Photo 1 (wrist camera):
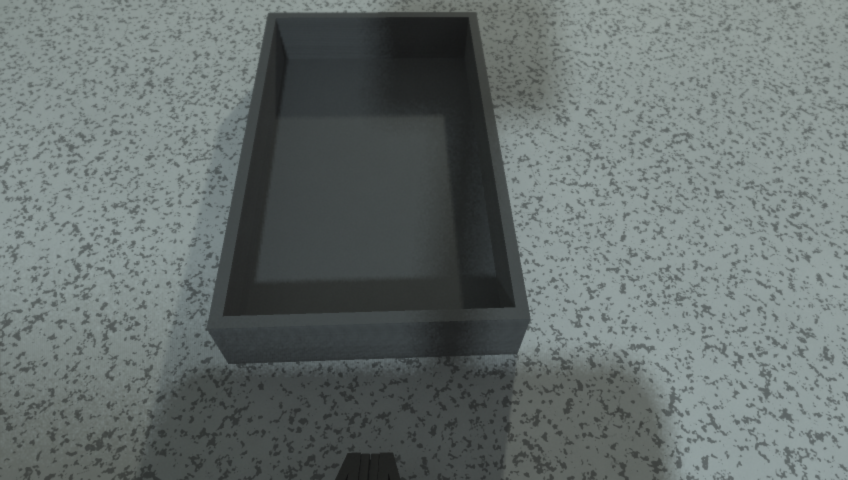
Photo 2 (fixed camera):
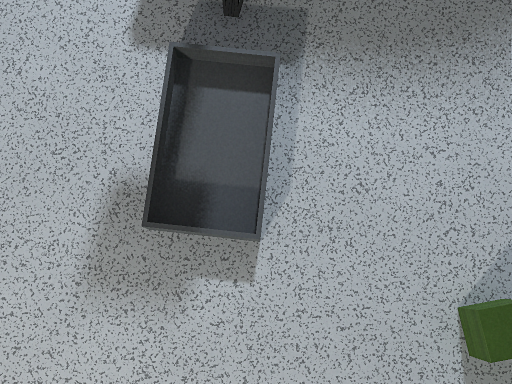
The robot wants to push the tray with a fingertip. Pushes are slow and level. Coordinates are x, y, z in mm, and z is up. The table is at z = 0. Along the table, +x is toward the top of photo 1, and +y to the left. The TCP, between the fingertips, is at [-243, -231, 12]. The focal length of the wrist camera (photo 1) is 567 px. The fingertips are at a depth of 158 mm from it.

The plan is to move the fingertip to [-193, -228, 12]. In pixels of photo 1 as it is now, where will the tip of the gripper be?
[372, 304]

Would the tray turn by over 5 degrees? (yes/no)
no

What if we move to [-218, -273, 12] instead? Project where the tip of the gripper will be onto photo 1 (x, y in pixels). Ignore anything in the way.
[513, 377]

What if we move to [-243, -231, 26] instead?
[368, 449]
